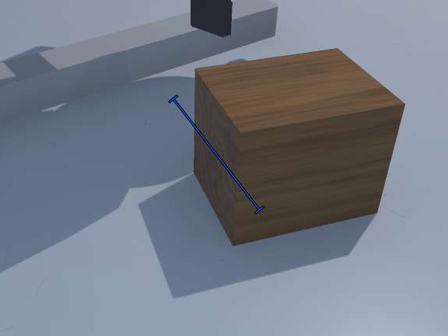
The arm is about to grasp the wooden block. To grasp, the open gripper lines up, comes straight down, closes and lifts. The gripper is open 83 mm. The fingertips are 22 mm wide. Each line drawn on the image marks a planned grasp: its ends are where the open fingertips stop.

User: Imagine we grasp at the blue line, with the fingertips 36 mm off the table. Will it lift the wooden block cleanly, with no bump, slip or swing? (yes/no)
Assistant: yes
